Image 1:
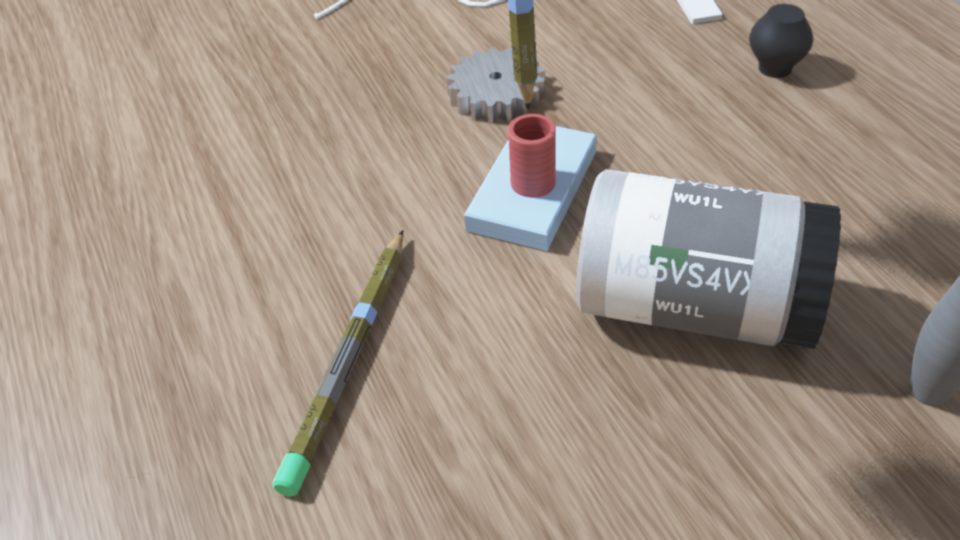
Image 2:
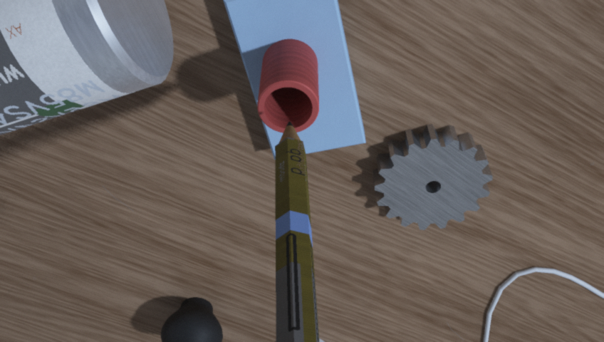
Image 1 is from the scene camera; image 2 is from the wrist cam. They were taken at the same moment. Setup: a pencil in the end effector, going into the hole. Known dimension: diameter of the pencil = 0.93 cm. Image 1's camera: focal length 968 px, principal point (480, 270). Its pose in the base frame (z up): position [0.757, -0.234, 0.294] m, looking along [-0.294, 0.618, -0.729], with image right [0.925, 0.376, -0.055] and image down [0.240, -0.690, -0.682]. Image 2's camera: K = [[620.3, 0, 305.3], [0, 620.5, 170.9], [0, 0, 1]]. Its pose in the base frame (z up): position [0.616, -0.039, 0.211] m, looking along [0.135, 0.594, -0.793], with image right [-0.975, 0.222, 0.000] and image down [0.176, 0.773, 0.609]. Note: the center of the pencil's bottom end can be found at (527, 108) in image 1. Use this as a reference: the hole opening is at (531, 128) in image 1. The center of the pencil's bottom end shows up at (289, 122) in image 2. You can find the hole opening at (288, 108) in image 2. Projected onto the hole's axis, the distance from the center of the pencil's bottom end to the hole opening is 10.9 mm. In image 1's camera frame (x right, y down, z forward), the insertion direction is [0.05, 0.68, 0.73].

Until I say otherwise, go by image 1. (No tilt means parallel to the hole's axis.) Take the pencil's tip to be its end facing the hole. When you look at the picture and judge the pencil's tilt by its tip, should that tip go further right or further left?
The tip should go further left.
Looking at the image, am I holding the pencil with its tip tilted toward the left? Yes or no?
No
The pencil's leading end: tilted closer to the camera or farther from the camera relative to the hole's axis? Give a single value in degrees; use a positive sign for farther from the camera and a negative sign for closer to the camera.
-1
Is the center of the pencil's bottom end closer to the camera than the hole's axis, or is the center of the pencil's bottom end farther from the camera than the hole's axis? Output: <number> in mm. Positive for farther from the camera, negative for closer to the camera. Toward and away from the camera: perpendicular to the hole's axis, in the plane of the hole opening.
-1.0
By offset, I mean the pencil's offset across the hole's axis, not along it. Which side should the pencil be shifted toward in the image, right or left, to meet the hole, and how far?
Right, 1.5 mm
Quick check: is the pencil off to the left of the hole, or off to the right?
It's off to the left.
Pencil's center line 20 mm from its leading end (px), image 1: (525, 66)
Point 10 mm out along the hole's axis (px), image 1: (531, 108)
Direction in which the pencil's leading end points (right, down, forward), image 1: [0.09, 0.70, 0.71]
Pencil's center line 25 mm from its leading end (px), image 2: (291, 172)
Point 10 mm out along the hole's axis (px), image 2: (287, 125)
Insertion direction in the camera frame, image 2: [0.00, -0.61, 0.79]
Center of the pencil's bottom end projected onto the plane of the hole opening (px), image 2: (290, 104)
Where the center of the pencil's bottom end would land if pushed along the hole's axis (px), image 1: (528, 129)
